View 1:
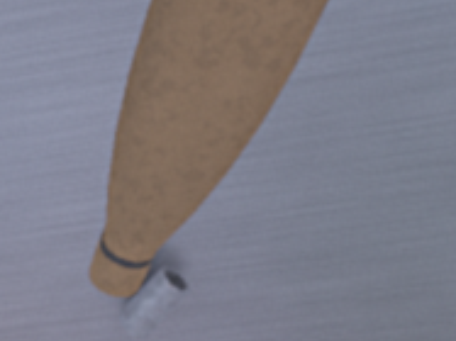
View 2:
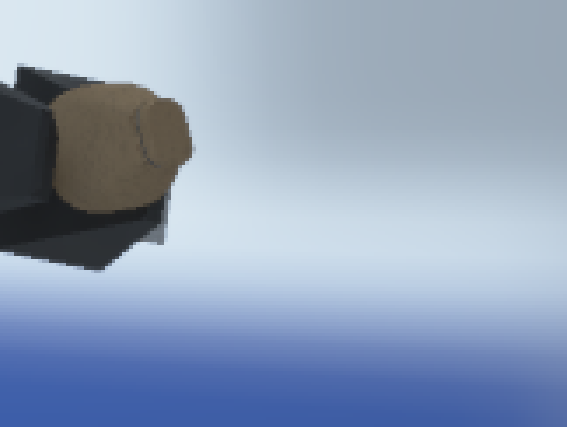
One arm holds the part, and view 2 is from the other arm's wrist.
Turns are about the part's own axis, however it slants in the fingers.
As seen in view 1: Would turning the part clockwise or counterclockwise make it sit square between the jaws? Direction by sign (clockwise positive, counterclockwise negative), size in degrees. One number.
-19
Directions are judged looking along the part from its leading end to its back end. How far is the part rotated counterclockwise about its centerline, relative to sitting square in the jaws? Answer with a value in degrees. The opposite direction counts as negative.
19
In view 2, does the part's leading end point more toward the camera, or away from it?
Toward
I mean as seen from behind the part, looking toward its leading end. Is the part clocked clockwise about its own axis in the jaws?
Yes
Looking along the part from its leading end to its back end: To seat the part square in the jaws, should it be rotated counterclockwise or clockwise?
Clockwise
